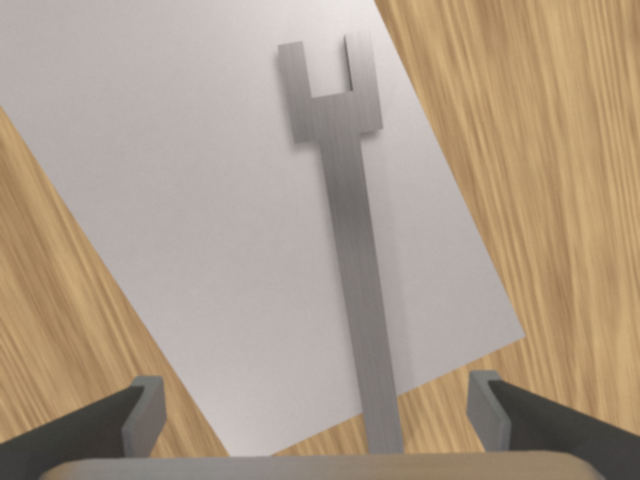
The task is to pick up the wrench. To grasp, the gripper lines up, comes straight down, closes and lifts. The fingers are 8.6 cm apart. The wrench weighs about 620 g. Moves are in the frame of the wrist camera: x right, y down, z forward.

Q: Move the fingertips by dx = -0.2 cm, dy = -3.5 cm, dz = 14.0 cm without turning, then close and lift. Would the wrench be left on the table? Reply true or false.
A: false

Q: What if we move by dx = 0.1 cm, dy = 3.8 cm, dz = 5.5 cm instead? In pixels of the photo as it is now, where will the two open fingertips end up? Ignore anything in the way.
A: [212, 450] and [429, 446]

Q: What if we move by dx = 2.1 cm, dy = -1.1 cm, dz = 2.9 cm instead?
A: [252, 339] and [502, 335]

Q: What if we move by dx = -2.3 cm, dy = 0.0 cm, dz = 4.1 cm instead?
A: [138, 362] and [373, 358]

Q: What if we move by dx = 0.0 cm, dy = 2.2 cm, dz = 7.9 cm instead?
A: [221, 391] and [414, 388]

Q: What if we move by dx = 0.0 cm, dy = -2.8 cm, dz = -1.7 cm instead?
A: [144, 307] and [487, 302]

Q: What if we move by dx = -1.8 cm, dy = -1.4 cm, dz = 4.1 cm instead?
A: [152, 325] and [386, 322]

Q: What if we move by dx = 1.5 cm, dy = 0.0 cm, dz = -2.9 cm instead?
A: [191, 438] and [569, 432]

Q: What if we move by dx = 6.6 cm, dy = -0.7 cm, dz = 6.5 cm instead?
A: [374, 331] and [579, 328]
